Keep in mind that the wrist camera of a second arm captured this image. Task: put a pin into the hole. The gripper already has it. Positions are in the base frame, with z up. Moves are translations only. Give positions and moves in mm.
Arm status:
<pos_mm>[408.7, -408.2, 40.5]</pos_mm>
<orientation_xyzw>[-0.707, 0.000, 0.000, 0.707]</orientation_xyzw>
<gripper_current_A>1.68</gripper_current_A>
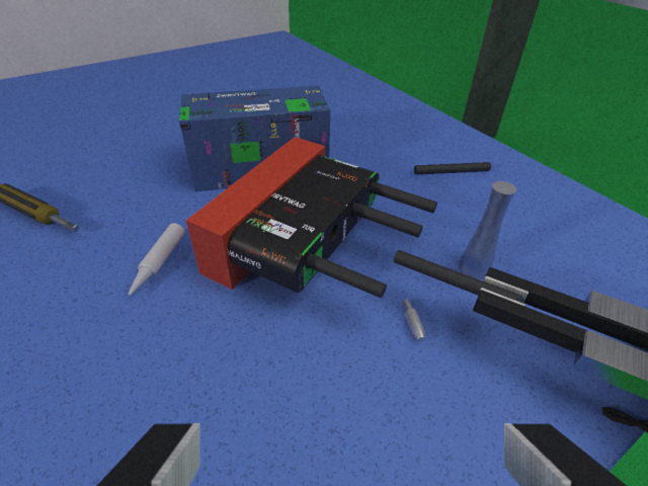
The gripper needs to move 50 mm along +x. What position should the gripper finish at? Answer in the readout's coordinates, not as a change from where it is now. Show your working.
Now at [408.7, -408.2, 40.5]
Move by [50.0, 0.0, 0.0]
x: 408.7 + 50.0 = 458.7
y: -408.2 + 0.0 = -408.2
z: 40.5 + 0.0 = 40.5
Answer: [458.7, -408.2, 40.5]
